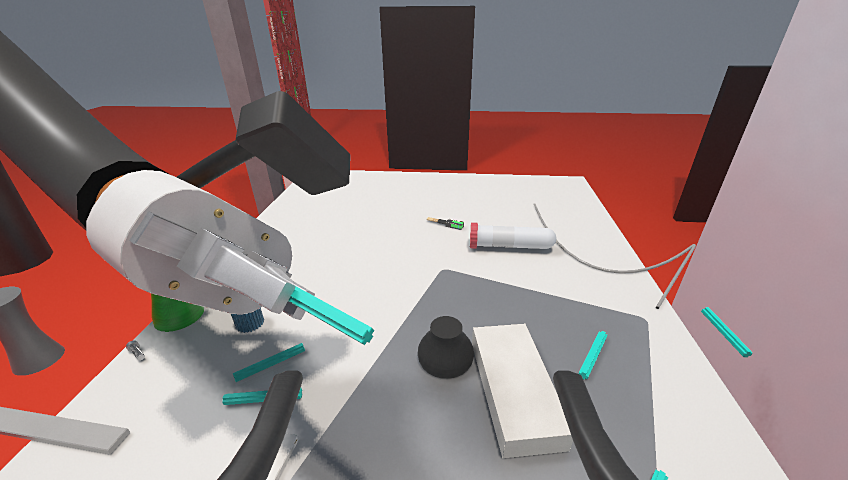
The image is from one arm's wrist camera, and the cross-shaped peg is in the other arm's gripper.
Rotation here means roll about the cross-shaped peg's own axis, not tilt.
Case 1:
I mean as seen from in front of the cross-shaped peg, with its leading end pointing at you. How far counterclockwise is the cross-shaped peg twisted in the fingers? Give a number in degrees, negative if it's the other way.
-14.6
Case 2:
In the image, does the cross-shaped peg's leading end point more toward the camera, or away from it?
toward
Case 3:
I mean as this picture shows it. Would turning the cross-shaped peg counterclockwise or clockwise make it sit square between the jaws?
counterclockwise
